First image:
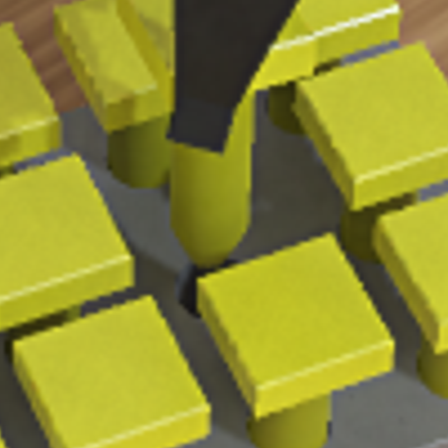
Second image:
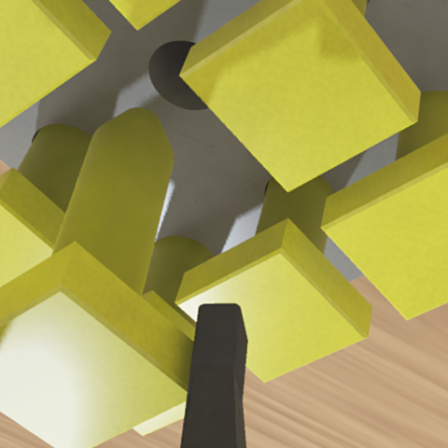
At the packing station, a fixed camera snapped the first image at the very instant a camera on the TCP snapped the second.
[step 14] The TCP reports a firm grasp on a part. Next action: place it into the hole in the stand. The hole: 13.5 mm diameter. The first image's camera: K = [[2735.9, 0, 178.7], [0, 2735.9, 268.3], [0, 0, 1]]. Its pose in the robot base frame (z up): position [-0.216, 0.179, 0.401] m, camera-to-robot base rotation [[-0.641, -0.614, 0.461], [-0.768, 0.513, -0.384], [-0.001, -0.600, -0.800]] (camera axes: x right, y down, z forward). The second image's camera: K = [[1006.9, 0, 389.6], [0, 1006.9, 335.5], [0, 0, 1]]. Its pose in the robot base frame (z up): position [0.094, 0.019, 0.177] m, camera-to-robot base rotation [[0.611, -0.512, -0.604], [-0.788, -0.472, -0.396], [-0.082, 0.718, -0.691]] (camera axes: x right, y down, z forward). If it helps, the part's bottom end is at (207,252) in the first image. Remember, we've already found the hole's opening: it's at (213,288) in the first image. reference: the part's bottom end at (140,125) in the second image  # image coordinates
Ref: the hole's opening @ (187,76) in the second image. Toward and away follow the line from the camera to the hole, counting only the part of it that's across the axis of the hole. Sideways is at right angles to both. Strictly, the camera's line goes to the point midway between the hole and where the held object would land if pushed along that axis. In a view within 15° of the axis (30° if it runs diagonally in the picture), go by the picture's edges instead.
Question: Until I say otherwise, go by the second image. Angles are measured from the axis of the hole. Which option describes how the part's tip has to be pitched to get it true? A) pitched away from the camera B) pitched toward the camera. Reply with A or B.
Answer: B
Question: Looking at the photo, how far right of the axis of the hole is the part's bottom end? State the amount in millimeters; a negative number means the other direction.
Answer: -4
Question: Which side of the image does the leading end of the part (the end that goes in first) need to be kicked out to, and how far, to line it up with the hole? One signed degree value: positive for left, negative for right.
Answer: -4°
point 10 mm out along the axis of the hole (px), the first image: (214,252)
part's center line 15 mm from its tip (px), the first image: (209,189)
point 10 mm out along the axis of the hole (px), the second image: (174,109)
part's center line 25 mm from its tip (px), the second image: (111,225)
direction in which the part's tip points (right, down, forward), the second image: [0.00, -0.72, 0.70]
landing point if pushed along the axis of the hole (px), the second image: (163,73)
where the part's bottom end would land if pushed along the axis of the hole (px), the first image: (207,307)
